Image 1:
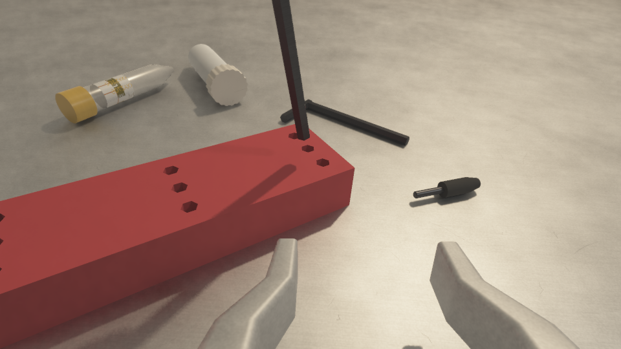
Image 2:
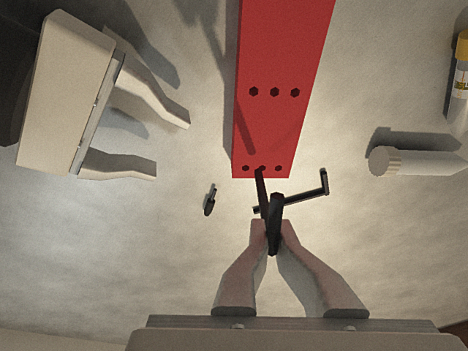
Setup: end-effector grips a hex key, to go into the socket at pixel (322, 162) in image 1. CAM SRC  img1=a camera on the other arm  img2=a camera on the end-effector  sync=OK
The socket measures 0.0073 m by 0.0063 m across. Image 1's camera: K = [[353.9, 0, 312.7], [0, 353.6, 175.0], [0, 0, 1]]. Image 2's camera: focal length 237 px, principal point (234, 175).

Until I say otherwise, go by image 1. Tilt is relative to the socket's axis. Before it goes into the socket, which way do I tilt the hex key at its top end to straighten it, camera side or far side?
Far side
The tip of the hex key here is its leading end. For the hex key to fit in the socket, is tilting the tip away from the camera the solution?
No
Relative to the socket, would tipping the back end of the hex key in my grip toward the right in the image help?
Yes
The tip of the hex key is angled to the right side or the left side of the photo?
It is angled to the right side.
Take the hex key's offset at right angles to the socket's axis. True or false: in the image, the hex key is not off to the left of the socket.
False
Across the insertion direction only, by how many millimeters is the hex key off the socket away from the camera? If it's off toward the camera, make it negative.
+3 mm
